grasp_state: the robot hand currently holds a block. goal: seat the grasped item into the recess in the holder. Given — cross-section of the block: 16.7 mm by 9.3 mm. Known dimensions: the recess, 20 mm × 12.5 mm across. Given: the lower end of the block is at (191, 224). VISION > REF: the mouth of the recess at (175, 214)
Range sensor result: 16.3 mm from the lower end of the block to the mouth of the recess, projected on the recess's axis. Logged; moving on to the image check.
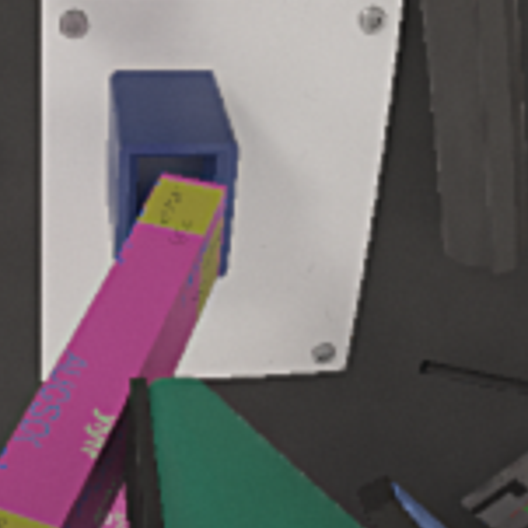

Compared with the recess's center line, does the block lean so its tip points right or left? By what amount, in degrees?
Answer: right, 24°
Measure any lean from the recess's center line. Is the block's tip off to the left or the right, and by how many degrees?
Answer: The right, 24°
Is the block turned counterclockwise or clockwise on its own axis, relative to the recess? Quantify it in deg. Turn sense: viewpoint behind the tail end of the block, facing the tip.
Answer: 0°
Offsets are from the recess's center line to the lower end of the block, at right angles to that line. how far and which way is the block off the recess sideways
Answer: 2 mm right
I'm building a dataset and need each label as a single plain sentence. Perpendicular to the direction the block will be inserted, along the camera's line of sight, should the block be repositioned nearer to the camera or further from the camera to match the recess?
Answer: It should be repositioned further from the camera.
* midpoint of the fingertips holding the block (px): (41, 426)
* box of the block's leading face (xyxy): [161, 174, 224, 271]
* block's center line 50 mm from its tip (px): (58, 486)
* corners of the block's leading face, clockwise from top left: (166, 174), (224, 186), (216, 271), (161, 258)
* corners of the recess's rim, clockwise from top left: (139, 161), (218, 160), (209, 263), (134, 265)
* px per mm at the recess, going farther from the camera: 5.1
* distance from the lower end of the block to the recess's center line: 9 mm
